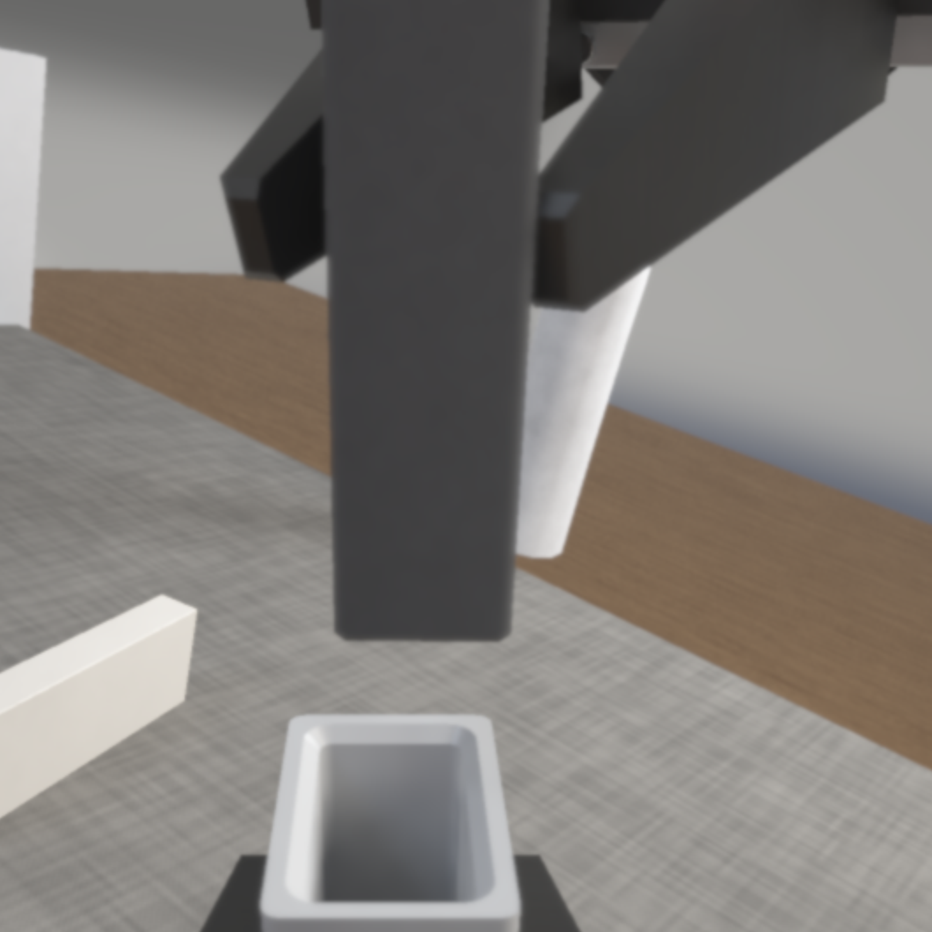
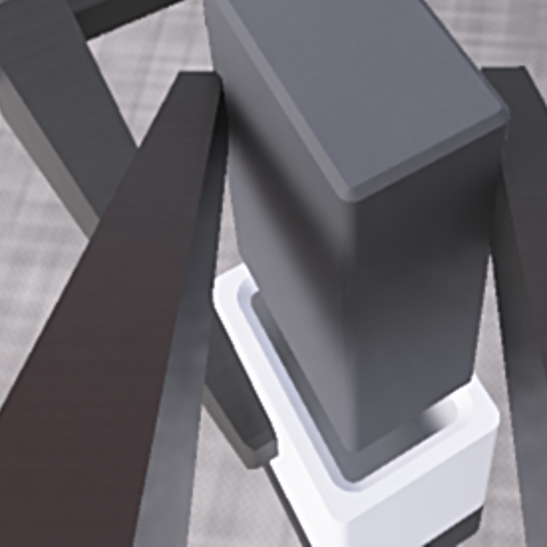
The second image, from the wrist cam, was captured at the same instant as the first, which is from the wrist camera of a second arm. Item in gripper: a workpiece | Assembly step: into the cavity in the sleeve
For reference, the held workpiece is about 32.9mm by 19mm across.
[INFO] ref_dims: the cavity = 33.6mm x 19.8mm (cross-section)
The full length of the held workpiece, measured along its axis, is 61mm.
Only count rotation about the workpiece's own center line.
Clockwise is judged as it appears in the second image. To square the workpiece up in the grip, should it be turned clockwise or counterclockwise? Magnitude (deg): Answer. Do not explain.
Clockwise, 29 deg
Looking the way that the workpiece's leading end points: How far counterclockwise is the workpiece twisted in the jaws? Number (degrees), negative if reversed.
29
